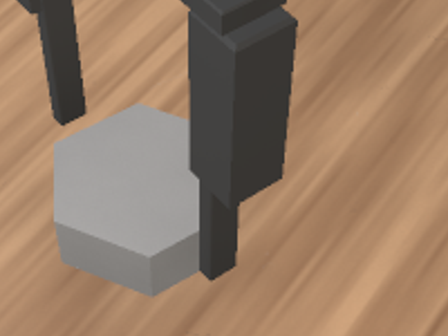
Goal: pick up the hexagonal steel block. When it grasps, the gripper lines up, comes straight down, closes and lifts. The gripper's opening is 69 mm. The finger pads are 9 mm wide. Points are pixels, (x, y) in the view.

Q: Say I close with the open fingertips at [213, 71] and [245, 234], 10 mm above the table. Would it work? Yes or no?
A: No
